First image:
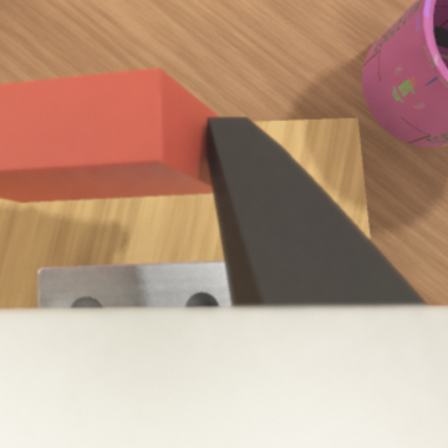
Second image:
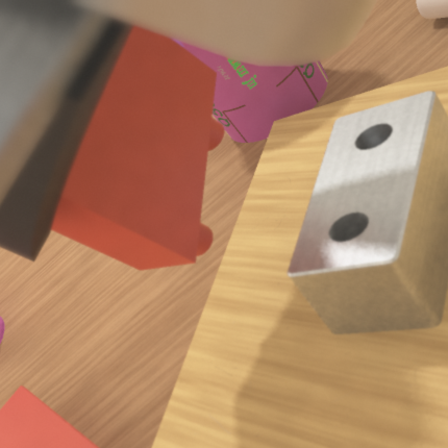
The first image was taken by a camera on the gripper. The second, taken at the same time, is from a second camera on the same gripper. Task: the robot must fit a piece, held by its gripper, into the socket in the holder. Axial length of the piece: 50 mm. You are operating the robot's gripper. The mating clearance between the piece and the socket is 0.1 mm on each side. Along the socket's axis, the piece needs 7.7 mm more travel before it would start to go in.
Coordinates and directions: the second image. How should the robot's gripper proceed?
Swing the piece's tail end 12 degrees right and 18 degrees away from the camera, pivoting on its leading end. Shift the piece 22.8 mm right and 14.4 mm toward the camera. Then slide it straight in.

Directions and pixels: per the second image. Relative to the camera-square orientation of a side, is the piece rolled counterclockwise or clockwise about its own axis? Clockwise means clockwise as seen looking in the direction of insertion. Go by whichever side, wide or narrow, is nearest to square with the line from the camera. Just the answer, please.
counterclockwise
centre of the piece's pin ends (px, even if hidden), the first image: (133, 168)
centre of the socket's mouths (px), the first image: (144, 311)
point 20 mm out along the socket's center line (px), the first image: (154, 313)
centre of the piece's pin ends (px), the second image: (206, 188)
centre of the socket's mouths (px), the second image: (361, 180)
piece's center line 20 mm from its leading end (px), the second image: (141, 149)
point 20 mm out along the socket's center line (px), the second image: (308, 97)
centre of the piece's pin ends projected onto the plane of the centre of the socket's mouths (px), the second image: (226, 214)
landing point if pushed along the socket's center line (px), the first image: (130, 174)

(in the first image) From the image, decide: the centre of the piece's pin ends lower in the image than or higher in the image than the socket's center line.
higher

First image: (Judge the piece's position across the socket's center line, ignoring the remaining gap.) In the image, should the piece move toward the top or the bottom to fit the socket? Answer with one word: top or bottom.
bottom
